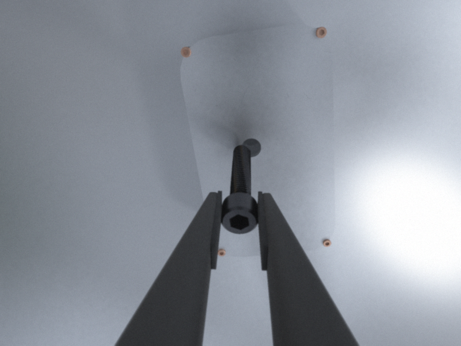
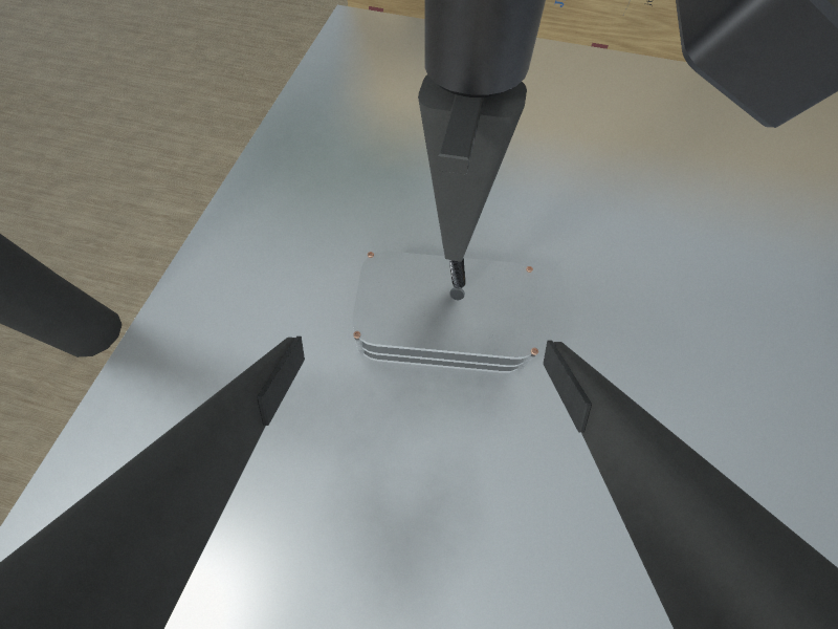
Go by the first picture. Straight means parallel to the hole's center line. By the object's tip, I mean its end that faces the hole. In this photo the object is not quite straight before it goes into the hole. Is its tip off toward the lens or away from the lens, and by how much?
Toward the lens, 12°
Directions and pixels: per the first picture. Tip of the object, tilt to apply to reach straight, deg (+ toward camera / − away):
-12°
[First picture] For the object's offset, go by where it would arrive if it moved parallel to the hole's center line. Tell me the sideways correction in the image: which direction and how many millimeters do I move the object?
Right, 5.3 mm
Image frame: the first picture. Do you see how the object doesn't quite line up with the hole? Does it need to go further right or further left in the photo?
It needs to go further right.
